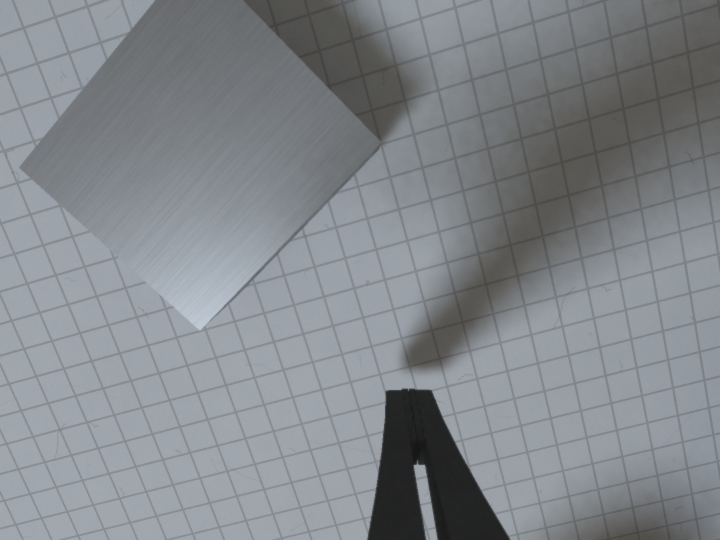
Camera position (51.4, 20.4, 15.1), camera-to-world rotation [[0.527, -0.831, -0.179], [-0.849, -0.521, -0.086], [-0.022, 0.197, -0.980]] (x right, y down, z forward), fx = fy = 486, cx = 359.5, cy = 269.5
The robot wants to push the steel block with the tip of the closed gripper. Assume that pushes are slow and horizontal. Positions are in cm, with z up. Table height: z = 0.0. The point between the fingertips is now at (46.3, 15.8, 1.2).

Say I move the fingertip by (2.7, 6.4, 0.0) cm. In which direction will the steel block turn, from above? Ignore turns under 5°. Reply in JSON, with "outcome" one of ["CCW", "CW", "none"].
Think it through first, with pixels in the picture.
The push goes from (408, 397) to (269, 213).
In the picture, it goes mostly up.
The center of mass is at (220, 157). Projected to the push's height, it's at (225, 158).
The push's line passes through the center of mass.
Pushing up, through the center of mass, slides it with almost no turn.
Answer: {"outcome": "none"}
